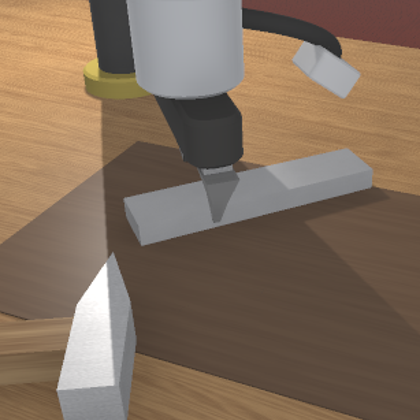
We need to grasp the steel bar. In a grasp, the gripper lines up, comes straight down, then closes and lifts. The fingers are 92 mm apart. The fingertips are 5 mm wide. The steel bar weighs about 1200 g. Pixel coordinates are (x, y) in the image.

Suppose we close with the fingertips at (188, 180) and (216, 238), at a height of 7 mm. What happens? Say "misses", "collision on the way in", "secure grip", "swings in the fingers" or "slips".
swings in the fingers
